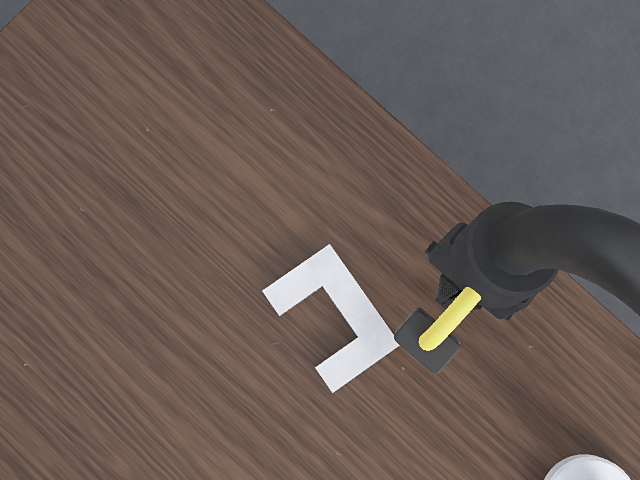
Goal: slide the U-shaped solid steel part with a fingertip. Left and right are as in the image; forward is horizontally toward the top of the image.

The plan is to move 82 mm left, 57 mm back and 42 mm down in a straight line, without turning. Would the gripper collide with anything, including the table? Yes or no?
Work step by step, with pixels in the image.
Path of the gripper's tip: (446, 297) to (354, 360)
Height above the table: 69 mm to 27 mm
Nothing is in the way.
Answer: No
